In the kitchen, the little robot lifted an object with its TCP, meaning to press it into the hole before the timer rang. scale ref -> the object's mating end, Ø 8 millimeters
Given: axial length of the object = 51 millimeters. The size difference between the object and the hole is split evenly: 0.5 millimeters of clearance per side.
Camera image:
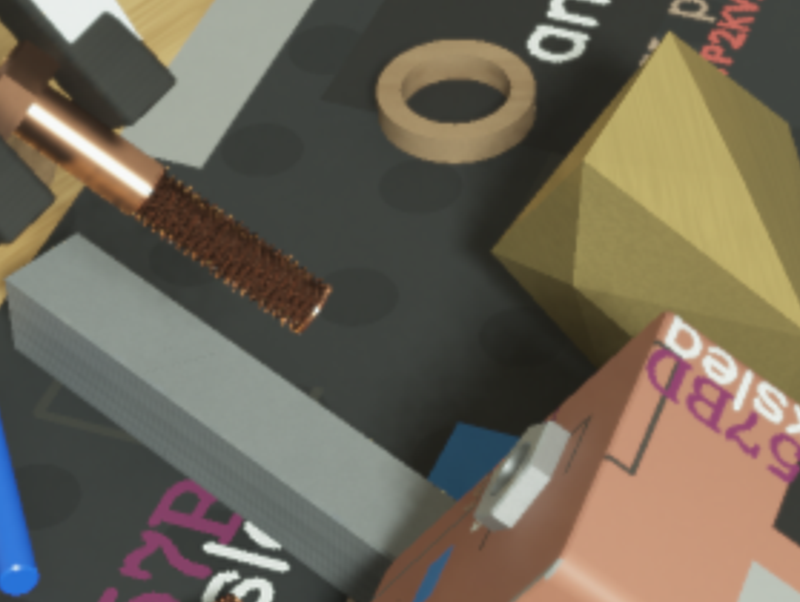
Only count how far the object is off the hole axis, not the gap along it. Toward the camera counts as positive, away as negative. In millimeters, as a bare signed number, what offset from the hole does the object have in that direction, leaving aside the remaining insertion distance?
13
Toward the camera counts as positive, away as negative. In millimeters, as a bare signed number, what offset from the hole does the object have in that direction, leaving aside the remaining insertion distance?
13
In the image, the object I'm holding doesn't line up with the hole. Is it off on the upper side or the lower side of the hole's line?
upper
